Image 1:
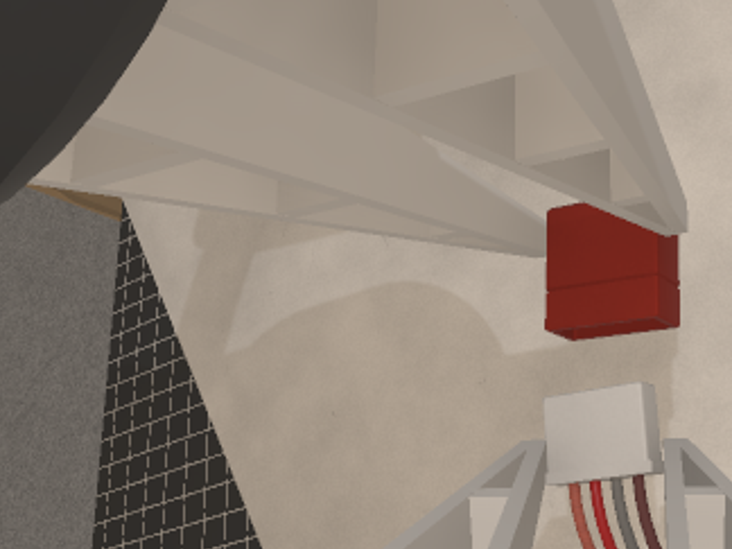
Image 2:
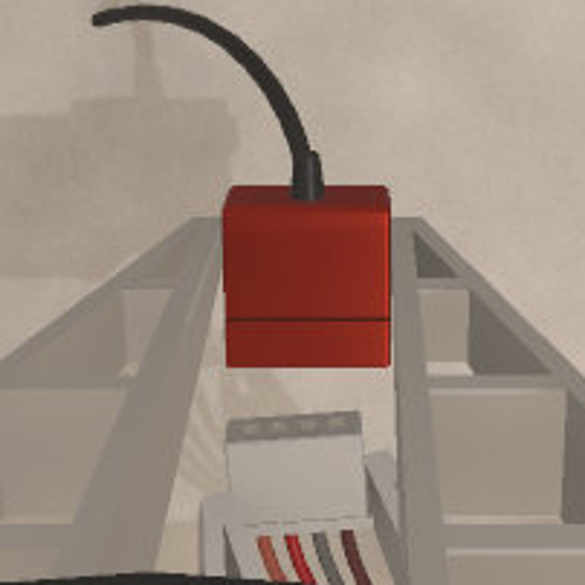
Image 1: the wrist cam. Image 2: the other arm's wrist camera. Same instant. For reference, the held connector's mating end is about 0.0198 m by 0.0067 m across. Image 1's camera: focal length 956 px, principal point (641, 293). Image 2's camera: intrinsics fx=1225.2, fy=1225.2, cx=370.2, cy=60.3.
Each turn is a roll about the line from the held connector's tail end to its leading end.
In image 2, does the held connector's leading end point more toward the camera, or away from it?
Toward
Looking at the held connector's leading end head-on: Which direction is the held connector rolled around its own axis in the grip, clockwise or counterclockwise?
Clockwise
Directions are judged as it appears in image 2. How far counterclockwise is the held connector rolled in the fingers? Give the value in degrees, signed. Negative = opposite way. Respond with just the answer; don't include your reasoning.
-24
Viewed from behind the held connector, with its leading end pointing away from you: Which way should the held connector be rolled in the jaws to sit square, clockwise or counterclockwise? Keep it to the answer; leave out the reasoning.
Clockwise
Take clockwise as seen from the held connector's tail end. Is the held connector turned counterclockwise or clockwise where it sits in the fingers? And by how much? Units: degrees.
Counterclockwise, 24°
